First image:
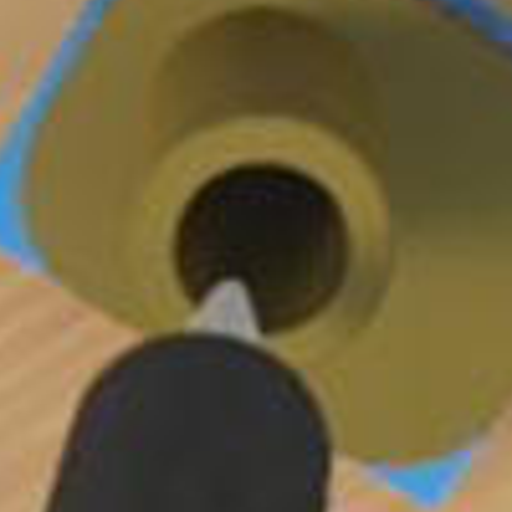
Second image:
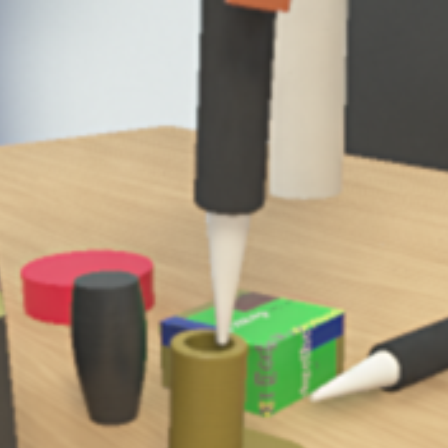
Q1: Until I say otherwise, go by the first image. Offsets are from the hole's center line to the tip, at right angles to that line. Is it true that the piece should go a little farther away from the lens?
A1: No
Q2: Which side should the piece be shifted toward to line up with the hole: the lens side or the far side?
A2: the lens side
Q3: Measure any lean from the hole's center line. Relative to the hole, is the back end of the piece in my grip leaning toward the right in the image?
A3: No
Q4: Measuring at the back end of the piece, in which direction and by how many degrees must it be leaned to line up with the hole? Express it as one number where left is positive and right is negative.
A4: -3°
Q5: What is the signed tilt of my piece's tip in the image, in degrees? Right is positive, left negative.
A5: 3°
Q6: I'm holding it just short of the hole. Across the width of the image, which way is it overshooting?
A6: To the left.
